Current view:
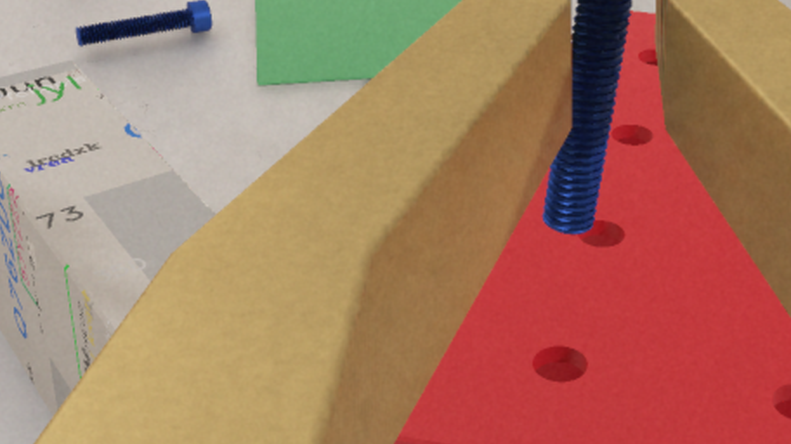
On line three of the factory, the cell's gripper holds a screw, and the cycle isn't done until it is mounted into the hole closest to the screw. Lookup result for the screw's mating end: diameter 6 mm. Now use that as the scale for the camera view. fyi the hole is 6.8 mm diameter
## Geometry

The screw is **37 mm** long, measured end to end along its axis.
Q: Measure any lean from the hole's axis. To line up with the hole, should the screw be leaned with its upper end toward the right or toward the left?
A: Its upper end should be leaned toward the left.
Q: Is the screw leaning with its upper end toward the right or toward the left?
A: Its upper end is leaning toward the right.
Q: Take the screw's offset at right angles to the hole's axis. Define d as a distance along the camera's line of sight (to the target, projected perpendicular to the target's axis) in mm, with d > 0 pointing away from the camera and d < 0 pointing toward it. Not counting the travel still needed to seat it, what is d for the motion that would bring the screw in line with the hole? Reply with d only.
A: 3
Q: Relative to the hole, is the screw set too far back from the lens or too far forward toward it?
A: Too far forward toward the lens, 3 mm.
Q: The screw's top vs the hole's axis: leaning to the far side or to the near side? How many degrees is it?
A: 2° to the far side
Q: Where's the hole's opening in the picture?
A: x=560, y=363
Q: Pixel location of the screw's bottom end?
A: x=567, y=221
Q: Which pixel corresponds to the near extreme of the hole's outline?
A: x=559, y=382
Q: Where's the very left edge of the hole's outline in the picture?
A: x=532, y=362
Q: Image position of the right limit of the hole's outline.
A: x=587, y=365
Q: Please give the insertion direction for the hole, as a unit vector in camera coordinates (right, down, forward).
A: [-0.04, 0.91, 0.42]
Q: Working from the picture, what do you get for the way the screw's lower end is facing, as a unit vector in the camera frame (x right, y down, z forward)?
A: [-0.14, 0.91, 0.38]
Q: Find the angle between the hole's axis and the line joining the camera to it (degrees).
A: 51
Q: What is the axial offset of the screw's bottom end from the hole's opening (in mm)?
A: 23
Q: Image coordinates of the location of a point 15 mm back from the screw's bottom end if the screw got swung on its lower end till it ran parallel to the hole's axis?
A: x=573, y=104
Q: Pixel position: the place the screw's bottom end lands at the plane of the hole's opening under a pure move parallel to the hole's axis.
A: x=560, y=381
